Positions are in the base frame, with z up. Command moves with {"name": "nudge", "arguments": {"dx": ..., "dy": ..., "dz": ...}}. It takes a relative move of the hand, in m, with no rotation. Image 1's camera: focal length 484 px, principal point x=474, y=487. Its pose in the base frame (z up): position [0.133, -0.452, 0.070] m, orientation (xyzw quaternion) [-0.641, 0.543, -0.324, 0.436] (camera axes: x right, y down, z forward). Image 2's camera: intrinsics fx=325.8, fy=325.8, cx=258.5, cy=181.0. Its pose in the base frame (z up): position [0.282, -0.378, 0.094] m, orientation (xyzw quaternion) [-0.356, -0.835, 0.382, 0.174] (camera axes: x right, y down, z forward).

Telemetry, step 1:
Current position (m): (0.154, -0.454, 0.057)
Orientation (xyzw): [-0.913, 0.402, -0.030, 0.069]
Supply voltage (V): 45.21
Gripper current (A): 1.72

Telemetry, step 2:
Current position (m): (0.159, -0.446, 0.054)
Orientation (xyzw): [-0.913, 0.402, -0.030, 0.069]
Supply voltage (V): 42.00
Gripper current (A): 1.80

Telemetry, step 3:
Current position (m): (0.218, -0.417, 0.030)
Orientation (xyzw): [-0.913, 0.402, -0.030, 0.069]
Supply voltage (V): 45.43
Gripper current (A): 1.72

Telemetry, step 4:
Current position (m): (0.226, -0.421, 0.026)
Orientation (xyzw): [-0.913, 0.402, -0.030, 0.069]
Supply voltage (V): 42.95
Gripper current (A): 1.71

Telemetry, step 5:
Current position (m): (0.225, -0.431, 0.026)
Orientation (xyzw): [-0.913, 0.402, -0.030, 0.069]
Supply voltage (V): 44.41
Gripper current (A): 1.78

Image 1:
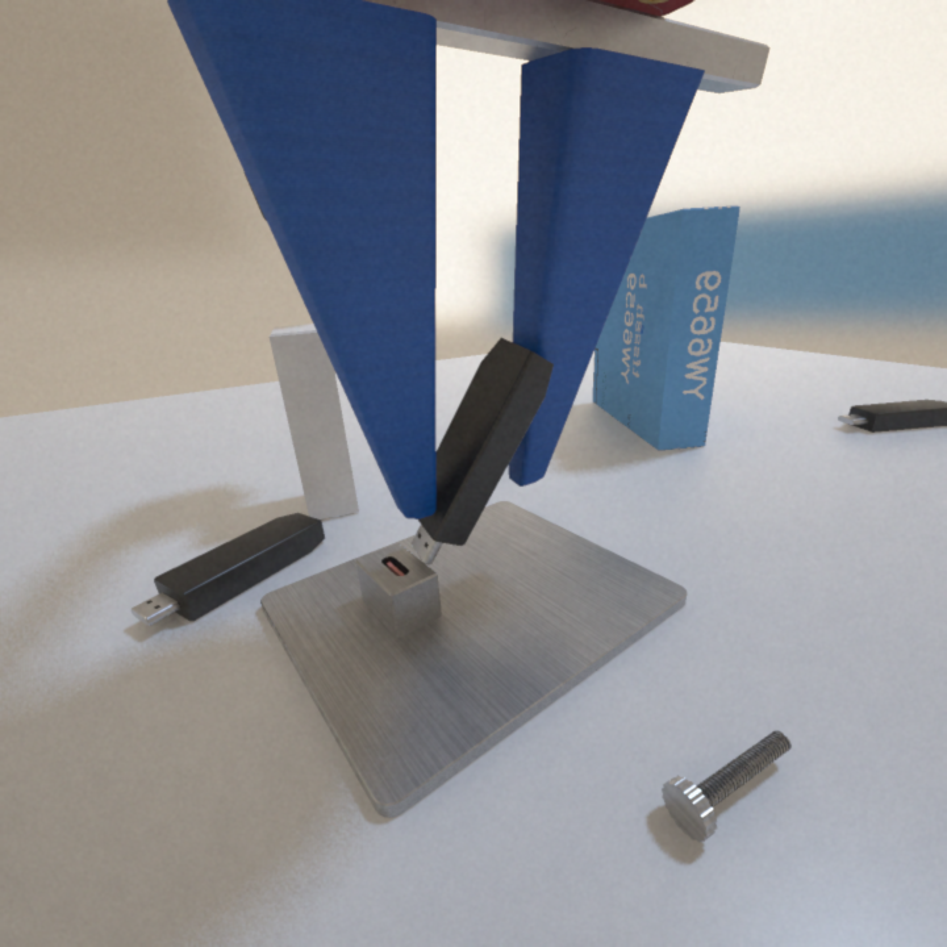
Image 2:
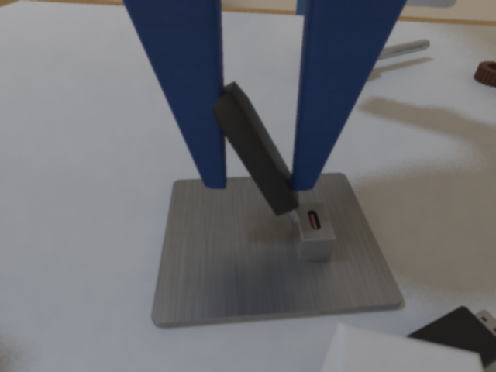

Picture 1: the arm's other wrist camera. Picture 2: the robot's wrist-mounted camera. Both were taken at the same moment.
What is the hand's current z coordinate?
0.026 m

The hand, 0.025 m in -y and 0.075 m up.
{"name": "nudge", "arguments": {"dx": 0.000, "dy": -0.025, "dz": 0.075}}
